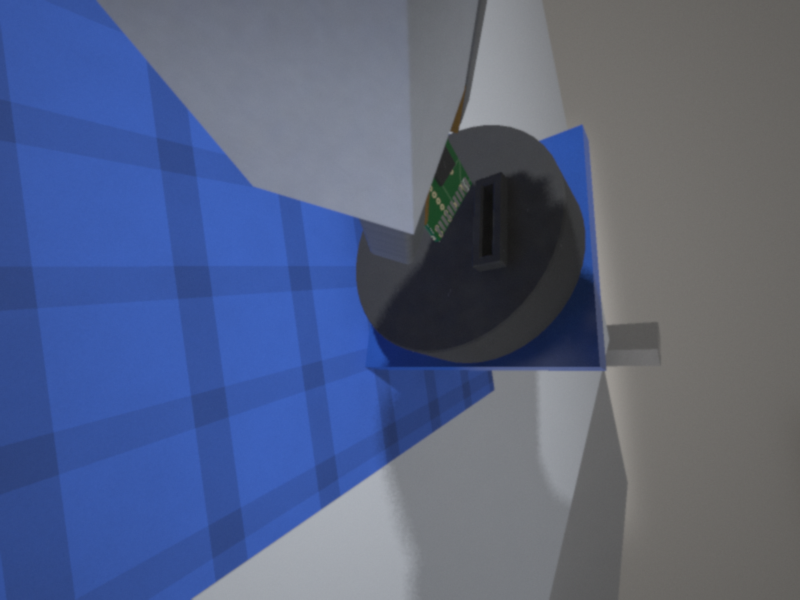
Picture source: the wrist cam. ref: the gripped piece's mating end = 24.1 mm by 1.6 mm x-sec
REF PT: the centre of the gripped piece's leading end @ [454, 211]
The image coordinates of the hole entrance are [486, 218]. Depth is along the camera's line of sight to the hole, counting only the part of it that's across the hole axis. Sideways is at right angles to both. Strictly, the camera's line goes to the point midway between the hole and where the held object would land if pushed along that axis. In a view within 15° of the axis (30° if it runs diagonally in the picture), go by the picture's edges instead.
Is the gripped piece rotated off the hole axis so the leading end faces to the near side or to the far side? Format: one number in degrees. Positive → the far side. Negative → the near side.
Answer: -15

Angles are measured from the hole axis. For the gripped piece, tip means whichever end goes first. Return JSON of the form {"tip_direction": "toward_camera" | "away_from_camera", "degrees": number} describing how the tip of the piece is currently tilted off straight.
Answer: {"tip_direction": "toward_camera", "degrees": 15}

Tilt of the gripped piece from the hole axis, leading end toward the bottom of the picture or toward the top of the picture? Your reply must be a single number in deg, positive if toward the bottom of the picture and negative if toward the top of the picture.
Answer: 13

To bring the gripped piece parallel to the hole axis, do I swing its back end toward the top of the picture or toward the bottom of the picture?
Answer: Down

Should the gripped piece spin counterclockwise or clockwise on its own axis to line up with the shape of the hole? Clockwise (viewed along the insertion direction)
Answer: Counterclockwise

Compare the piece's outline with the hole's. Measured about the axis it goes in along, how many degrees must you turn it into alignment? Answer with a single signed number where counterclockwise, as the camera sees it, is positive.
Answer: +13 degrees

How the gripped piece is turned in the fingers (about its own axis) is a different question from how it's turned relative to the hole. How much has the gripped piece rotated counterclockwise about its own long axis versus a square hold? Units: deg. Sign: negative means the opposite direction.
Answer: 0

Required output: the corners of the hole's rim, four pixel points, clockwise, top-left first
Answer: [482, 185], [492, 182], [491, 253], [480, 256]

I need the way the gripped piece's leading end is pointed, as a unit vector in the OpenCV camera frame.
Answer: [0.53, 0.59, 0.61]

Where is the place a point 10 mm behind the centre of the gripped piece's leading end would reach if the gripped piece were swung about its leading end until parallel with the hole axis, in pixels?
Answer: [436, 195]

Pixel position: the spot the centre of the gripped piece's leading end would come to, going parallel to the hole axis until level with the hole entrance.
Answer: [477, 232]

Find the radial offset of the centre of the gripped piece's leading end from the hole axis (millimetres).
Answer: 5
